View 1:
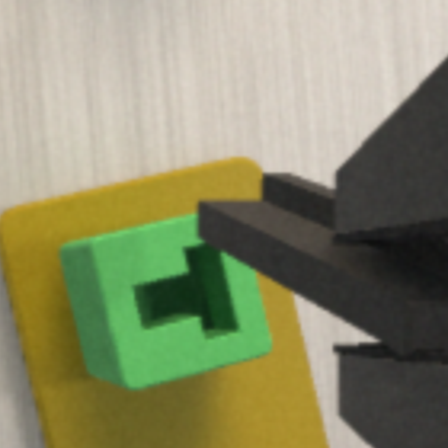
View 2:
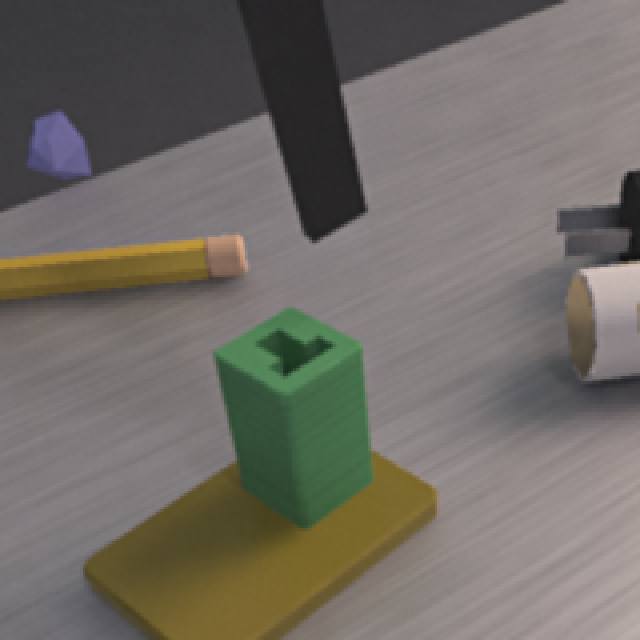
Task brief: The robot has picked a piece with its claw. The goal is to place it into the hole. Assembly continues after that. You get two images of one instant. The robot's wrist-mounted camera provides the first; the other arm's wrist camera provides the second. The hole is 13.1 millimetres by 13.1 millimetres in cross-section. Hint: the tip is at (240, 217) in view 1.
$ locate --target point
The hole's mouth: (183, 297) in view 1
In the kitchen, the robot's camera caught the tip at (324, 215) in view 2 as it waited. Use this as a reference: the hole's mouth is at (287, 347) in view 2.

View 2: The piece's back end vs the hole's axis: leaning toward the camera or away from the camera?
toward
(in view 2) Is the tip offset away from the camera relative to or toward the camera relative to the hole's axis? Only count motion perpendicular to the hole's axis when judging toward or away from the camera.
away
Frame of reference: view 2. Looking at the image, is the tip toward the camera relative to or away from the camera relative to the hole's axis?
away
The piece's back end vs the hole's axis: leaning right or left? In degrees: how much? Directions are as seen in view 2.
left, 8 degrees
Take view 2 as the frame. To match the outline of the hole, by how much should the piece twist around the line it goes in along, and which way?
Anticlockwise, 13°.
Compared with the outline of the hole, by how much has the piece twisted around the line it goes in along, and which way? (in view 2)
Clockwise, 13°.
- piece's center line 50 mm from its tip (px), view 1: (393, 291)
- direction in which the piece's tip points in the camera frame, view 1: [-0.37, -0.16, 0.91]
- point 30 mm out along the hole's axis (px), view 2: (264, 197)
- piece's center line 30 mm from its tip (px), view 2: (280, 45)
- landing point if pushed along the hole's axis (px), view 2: (337, 334)
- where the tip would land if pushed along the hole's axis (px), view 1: (199, 224)
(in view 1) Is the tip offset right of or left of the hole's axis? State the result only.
right
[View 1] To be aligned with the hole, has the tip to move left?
yes
